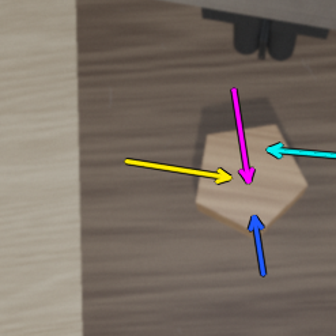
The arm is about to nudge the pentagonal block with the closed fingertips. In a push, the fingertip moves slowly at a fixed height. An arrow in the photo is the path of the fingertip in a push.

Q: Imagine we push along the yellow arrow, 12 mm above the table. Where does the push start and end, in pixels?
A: From [126, 161] to [229, 177]

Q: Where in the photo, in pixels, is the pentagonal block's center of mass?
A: [248, 181]

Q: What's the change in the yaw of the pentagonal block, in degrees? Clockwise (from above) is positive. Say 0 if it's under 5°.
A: 0
